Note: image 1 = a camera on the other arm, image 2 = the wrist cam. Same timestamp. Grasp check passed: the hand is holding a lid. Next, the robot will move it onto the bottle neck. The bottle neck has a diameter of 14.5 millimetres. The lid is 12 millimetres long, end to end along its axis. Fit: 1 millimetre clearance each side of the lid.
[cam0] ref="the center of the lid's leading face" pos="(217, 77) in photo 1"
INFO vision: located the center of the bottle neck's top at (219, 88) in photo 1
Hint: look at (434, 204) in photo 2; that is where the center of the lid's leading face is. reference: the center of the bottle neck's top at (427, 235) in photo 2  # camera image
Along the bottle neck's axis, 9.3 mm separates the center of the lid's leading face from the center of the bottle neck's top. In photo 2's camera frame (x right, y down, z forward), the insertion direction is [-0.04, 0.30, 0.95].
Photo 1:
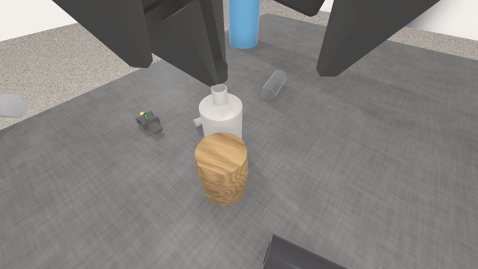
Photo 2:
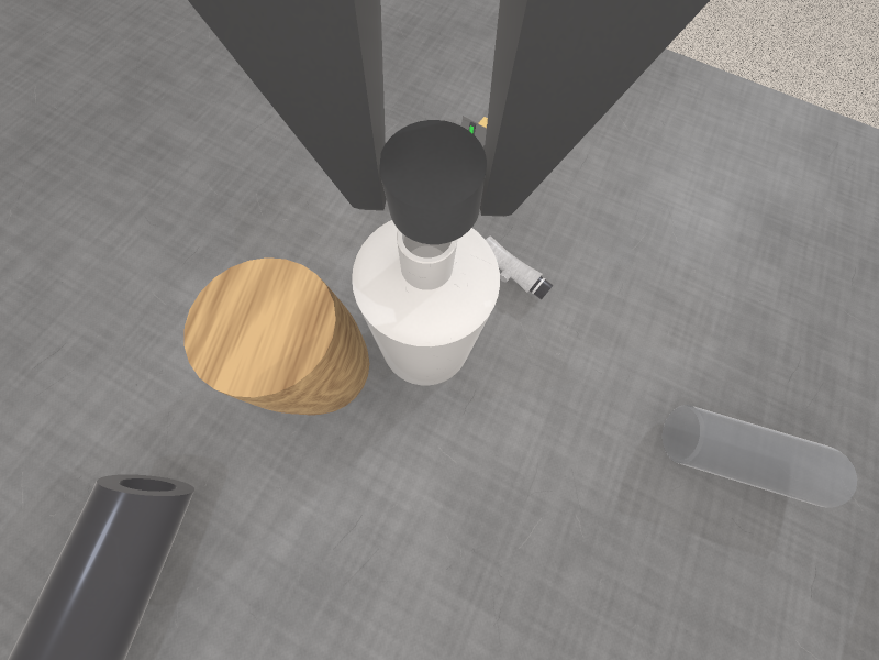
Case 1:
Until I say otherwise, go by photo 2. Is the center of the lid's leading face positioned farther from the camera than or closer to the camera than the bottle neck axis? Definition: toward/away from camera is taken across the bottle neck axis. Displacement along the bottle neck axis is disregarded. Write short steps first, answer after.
Photo 2: bottom at (434, 204), bottle neck at (427, 235)
Photo 1: bottom at (217, 77), bottle neck at (219, 88)
Let g be the gap along the axis, d the offset away from photo 2's camera, and s the offset to the right in photo 2
s ≈ 1.4 mm
In photo 2 it looks 6.3 mm out along the axis: 0.55 g + 0.84 d - 0.01 s = 6.3
In photo 1 it looks 8.7 mm out along the axis: 0.83 g + 0.19 d + 0.53 s = 8.7
Solving: g = 9.3 mm, d = 1.5 mm
Answer: Farther

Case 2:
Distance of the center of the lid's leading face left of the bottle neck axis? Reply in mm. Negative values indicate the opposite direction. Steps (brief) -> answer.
Bottom at (434, 204), bottle neck at (427, 235)
Gap along the axis ≈ 9.3 mm
Pushed straight on, it lands at (433, 230)
Its miss has a component of 6.1 px right
Scale that way ≈ 4.24 px/mm
Offset = 6.1 / 4.24 = 1.4 mm
Answer: -1.4

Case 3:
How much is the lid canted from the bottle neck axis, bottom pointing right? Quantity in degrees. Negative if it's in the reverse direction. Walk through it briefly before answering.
Bottom at (434, 204)
10 mm back along its center line: (433, 170)
If it were straight, that would be at (436, 169)
The difference has a component of 3.1 px left
At about 5.47 px/mm, that's 3.1 / 5.47 = 0.6 mm
Its upper end leans asin(0.6 / 10) = 3° that way, so its bottom points right
Answer: 3
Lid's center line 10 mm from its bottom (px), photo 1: (216, 67)
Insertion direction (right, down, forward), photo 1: [0.00, 0.66, 0.75]
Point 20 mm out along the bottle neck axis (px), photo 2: (428, 172)
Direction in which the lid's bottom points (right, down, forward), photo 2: [0.01, 0.28, 0.96]
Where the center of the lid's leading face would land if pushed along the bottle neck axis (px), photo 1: (217, 87)
